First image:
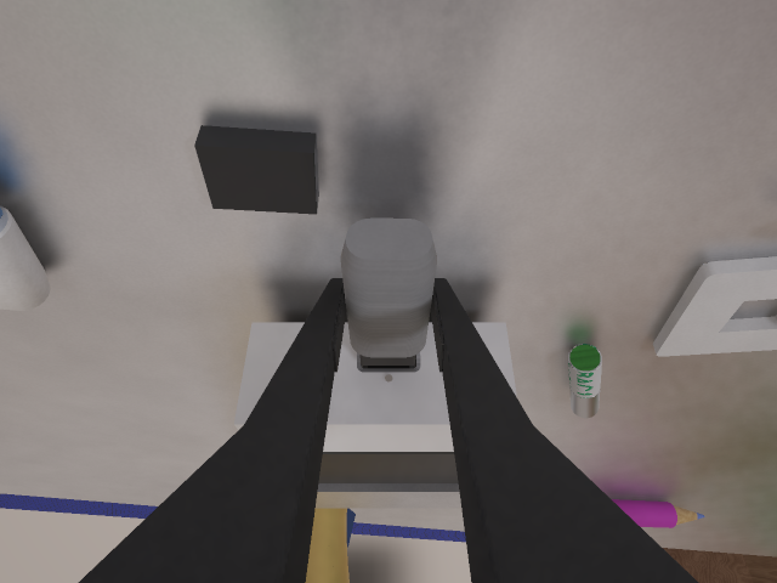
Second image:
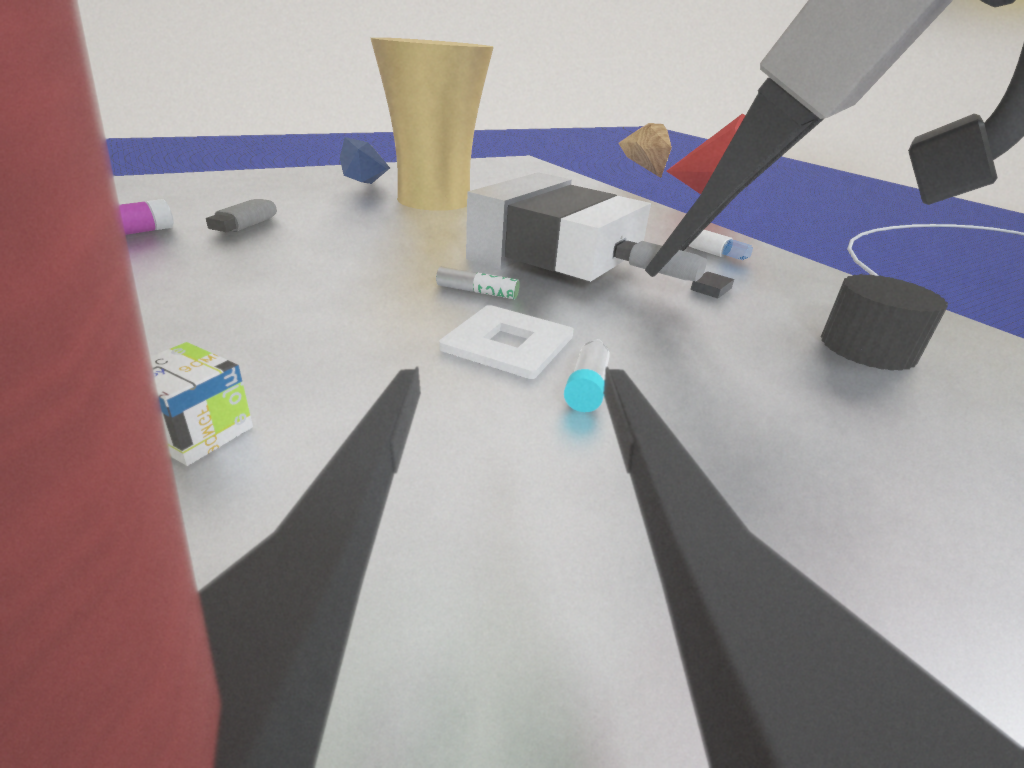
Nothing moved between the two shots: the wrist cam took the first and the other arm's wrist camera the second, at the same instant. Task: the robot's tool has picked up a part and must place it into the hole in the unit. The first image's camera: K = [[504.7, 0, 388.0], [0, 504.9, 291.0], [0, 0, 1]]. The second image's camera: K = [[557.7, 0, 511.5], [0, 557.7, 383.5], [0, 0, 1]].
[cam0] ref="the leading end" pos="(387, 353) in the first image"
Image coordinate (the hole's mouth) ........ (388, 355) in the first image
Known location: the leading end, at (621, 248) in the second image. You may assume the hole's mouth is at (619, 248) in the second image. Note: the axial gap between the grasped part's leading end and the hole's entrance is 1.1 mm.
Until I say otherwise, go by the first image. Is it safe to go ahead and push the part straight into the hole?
Yes. It's lined up and straight, so guide it straight in.

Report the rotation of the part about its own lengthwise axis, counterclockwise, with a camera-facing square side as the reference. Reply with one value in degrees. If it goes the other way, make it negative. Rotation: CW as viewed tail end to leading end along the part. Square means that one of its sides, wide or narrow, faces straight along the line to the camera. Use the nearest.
+1

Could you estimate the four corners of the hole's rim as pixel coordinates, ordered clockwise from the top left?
(361, 343), (415, 343), (416, 368), (360, 368)

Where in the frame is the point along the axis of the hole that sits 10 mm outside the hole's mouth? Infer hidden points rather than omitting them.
(388, 337)

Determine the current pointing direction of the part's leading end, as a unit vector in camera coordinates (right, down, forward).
[-0.01, 0.56, 0.83]

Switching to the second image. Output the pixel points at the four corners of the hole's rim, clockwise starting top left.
(614, 245), (625, 239), (623, 251), (612, 258)

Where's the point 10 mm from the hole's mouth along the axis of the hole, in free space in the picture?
(635, 252)

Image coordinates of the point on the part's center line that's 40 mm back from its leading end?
(688, 266)

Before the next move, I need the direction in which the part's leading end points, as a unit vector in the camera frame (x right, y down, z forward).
[-0.82, -0.35, 0.45]

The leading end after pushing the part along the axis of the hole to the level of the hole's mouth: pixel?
(619, 248)

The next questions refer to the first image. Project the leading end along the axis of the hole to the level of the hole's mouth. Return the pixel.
(387, 355)
